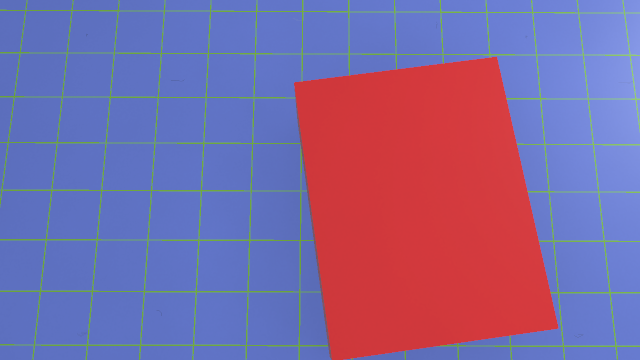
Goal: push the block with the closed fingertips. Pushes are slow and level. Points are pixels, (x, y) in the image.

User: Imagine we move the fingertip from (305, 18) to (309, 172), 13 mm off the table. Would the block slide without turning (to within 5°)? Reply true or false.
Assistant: false
